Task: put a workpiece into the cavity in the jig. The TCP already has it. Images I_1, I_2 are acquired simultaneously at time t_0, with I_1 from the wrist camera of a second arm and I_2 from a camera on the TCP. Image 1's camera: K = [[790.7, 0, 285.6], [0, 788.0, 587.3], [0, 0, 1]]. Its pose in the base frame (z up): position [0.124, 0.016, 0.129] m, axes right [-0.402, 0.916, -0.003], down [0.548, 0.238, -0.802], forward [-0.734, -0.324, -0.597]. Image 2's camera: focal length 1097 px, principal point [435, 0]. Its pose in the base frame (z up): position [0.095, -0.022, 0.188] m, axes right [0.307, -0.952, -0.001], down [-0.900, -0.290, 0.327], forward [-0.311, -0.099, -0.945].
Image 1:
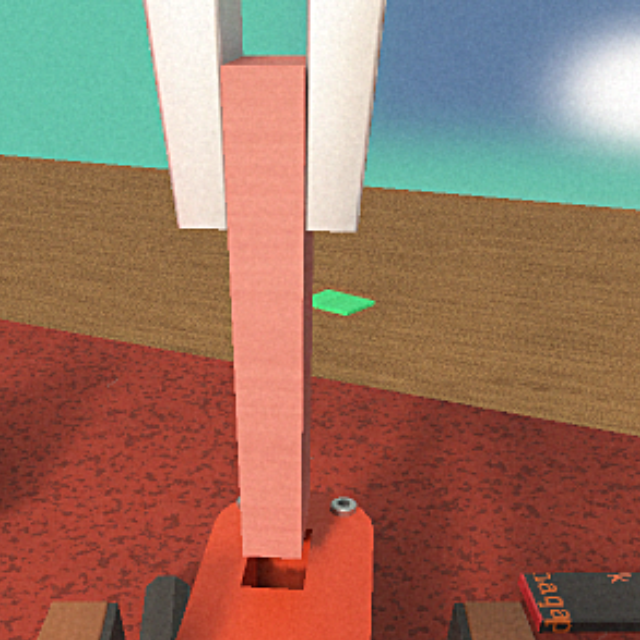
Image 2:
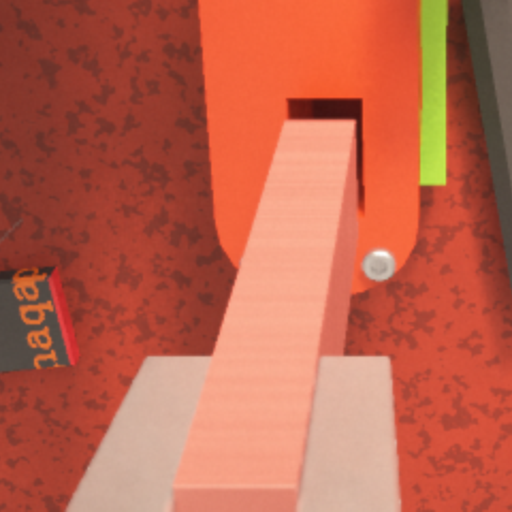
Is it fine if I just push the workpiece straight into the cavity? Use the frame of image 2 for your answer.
Yes. It's lined up and straight, so guide it straight in.
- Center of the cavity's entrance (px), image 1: [278, 556]
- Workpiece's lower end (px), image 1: [277, 528]
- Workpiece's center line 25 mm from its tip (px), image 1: [275, 380]
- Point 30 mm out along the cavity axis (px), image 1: [276, 383]
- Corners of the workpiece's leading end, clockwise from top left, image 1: [257, 500], [309, 503], [300, 559], [242, 556]
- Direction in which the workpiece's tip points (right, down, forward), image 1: [0.00, 0.80, 0.60]
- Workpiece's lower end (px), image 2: [322, 178]
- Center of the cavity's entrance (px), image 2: [326, 158]
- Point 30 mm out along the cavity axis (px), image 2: [300, 286]
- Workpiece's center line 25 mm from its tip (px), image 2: [299, 288]
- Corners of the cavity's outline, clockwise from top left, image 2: [286, 98], [362, 98], [365, 217], [292, 217]
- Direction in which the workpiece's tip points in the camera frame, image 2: [0.00, -0.32, 0.95]
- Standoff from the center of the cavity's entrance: 5.5 mm
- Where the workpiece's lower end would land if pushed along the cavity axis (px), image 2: [326, 158]
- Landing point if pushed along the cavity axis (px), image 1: [278, 556]
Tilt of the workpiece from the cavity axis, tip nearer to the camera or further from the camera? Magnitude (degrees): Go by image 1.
0°
